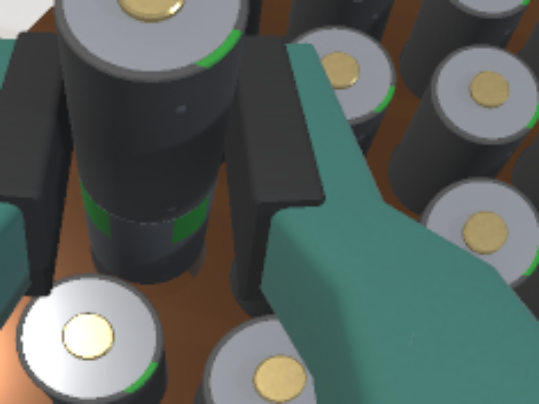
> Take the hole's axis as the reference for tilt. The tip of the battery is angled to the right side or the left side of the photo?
It is angled to the left side.
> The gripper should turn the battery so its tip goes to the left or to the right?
So the tip goes to the right.
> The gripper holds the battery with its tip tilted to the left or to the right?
The tip is tilted to the left.
